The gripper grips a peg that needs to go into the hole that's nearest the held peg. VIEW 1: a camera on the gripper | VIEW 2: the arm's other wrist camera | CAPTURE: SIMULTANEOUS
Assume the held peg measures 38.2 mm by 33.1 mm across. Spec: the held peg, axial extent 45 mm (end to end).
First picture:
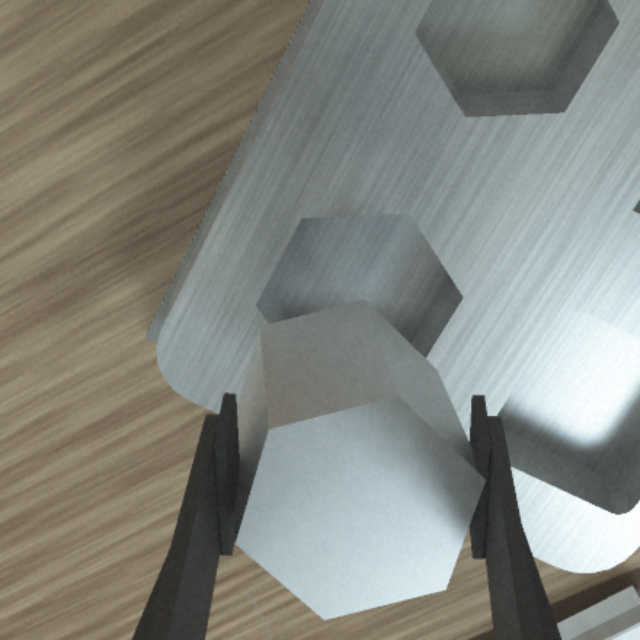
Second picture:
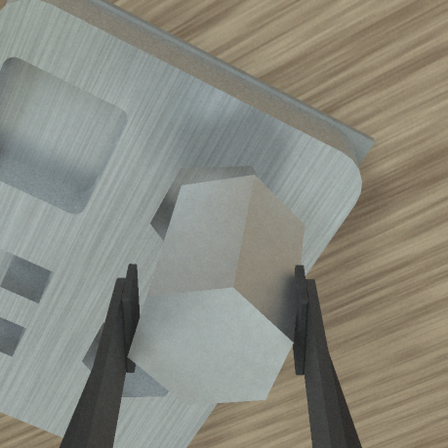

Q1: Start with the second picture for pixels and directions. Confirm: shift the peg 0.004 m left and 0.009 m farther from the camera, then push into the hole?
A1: Not yet. Swing the peg's back end 6° right and 6° closer to the camera, pivoting on its leading end. Turn it 11° clockwise, as seen from its back end. Then make that move, and slide it straight in.
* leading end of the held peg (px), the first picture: (334, 396)
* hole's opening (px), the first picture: (359, 301)
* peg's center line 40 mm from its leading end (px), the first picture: (356, 496)
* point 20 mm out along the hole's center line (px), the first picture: (358, 347)
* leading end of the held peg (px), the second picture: (232, 233)
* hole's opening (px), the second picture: (218, 221)
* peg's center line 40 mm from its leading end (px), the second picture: (211, 334)
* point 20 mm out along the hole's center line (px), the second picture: (216, 256)
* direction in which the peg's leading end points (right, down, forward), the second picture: [0.17, -0.61, 0.78]
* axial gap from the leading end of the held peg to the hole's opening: 0.023 m
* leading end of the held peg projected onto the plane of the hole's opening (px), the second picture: (233, 195)
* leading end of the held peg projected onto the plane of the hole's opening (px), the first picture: (336, 341)

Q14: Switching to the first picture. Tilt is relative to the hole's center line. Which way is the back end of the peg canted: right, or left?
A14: It's canted right.

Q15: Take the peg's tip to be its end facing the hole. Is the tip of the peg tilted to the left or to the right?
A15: The tip is tilted to the left.

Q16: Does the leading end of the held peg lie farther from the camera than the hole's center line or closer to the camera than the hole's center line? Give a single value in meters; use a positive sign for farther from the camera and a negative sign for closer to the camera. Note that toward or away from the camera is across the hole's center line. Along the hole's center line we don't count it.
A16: 0.009

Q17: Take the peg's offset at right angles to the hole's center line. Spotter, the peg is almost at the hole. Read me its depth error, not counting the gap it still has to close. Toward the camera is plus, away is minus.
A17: -9 mm
